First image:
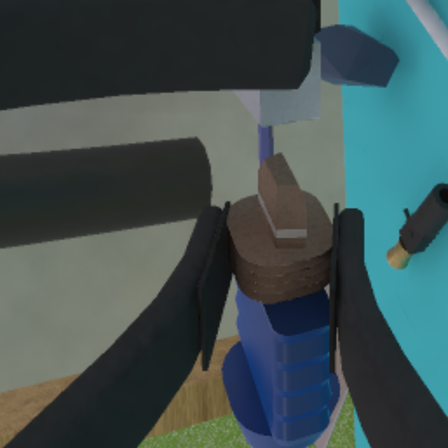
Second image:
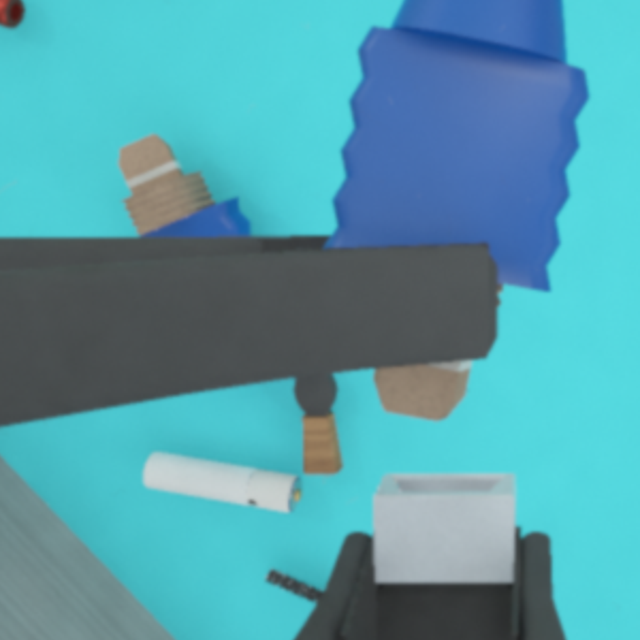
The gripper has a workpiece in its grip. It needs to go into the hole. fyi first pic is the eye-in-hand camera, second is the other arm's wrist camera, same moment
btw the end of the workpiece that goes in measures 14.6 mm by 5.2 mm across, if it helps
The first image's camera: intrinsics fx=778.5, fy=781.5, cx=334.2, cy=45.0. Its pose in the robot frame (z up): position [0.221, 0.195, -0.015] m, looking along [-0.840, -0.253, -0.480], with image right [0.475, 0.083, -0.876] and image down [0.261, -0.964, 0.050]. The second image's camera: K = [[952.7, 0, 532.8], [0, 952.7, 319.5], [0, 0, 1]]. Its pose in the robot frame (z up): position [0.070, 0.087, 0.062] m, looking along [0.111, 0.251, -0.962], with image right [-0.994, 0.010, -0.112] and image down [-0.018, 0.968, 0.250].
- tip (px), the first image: [280, 170]
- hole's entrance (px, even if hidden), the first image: [272, 102]
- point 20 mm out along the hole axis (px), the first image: [274, 201]
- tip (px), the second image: [413, 414]
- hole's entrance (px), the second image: [446, 483]
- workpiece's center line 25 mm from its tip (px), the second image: [442, 253]
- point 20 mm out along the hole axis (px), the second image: [444, 356]
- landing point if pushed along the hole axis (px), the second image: [414, 484]
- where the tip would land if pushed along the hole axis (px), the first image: [279, 112]
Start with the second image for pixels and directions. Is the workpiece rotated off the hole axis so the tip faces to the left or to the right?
left
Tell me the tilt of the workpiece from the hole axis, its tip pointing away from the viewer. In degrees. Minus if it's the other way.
-1
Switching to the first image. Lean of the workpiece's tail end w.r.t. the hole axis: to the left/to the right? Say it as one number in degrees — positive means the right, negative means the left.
-1
